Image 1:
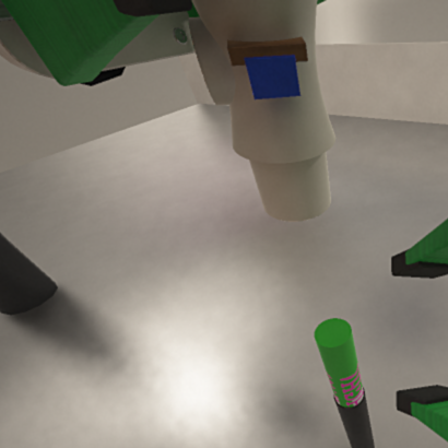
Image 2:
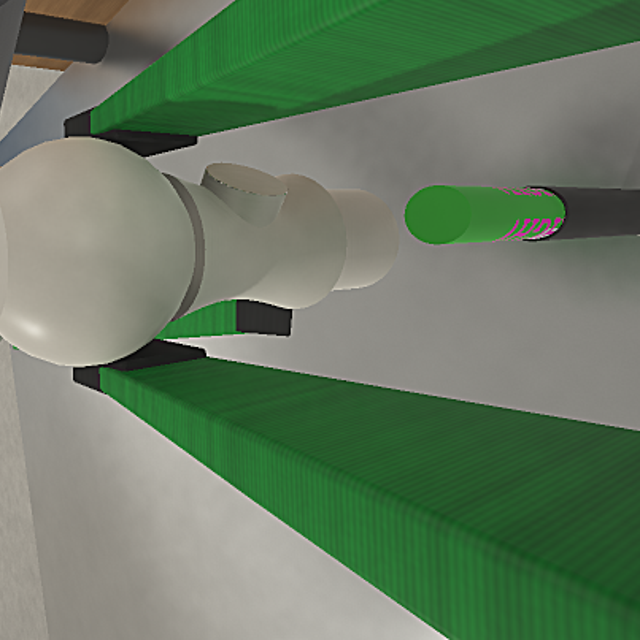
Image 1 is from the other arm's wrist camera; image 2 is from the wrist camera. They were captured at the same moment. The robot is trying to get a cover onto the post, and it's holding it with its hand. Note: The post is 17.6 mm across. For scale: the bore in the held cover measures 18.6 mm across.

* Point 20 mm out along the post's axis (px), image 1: (324,301)
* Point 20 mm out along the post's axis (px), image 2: (396,215)
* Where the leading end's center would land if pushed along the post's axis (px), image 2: (477,232)
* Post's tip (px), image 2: (436,214)
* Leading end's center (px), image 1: (297,202)
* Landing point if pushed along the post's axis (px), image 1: (327,315)
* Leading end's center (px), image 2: (350,238)
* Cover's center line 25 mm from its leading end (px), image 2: (266,242)
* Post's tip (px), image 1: (332,332)
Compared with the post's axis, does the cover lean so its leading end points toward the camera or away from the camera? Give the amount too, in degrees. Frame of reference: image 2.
6.1° toward
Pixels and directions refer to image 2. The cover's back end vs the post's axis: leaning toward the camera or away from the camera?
Away
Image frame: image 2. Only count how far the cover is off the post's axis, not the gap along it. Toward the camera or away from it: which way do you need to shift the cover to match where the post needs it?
Away
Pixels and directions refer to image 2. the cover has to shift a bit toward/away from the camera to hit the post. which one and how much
away, 10 mm
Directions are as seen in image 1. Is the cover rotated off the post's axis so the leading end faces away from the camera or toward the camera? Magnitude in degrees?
5.1° away
